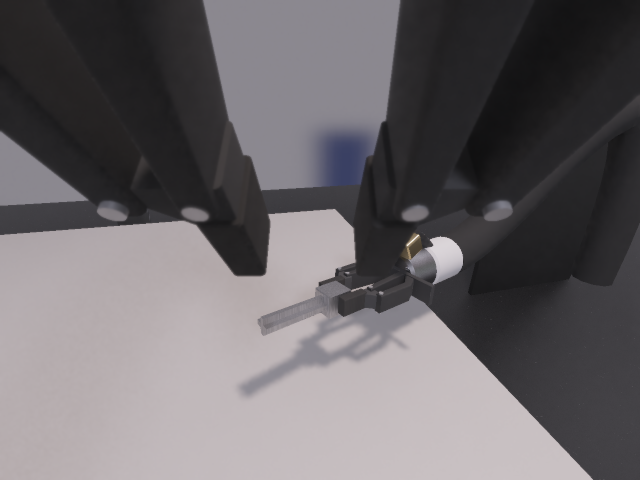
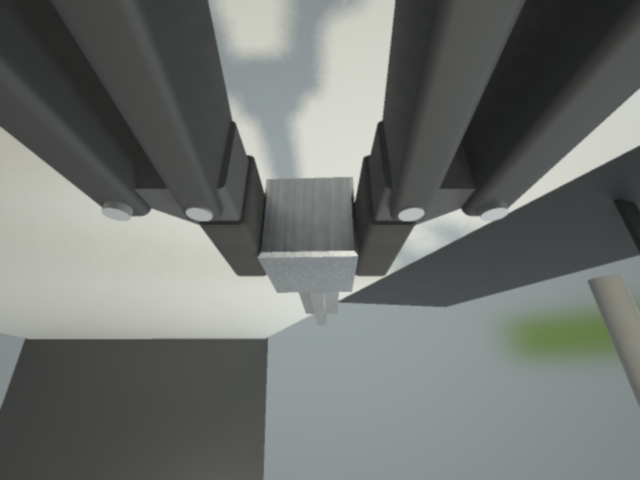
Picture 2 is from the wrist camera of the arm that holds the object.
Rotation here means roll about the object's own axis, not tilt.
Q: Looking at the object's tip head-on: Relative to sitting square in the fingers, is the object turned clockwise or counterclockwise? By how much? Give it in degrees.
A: 0 deg
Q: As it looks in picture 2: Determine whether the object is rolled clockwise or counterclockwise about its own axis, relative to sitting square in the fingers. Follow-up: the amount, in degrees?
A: 0 deg
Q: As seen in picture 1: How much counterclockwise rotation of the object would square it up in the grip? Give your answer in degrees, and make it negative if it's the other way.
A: 0
